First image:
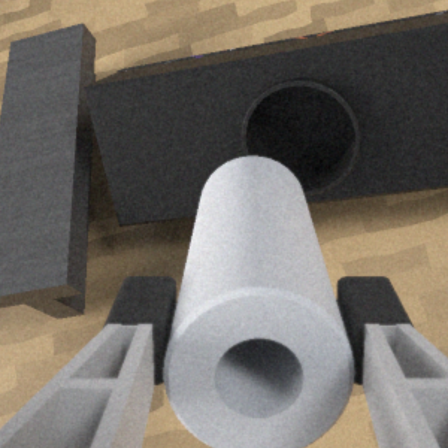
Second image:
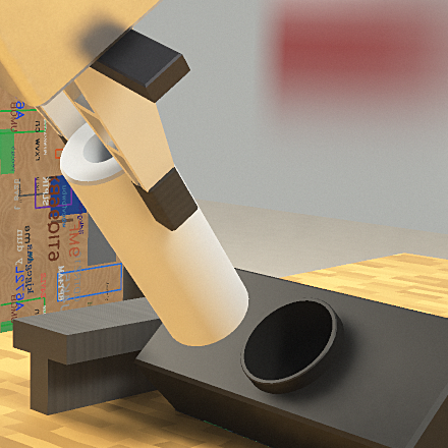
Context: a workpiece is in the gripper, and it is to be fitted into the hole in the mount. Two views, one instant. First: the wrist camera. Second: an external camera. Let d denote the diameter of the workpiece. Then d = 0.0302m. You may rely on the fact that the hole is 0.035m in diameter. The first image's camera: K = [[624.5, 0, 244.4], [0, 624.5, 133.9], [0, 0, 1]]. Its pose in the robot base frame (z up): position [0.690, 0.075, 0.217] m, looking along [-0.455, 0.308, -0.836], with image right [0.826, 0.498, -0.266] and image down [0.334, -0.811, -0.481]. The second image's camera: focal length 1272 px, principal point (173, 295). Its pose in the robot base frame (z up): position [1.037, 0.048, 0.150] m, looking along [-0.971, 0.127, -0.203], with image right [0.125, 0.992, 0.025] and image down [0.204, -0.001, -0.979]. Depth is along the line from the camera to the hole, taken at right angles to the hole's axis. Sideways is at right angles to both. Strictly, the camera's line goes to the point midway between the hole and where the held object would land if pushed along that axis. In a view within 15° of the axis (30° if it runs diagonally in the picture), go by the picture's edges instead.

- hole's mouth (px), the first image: (299, 140)
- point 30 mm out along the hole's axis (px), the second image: (245, 285)
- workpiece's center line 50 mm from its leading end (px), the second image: (148, 216)
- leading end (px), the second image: (207, 309)

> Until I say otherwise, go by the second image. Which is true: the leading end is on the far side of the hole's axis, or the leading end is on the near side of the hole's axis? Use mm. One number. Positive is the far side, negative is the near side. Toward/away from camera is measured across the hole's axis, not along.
8
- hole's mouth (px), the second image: (287, 339)
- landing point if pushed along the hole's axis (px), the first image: (266, 177)

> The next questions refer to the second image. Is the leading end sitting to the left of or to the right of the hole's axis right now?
left

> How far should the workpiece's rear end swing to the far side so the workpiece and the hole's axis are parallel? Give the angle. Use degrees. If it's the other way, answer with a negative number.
10
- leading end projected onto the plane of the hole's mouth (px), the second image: (245, 356)
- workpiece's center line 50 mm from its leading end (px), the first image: (255, 284)
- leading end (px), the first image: (252, 207)
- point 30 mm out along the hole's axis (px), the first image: (288, 169)

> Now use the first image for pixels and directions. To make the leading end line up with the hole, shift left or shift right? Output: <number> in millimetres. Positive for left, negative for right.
-5

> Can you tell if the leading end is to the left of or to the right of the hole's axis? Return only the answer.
left

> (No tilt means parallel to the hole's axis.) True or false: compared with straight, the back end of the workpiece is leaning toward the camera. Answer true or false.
true

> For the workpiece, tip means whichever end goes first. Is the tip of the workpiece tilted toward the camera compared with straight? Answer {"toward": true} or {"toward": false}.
{"toward": false}
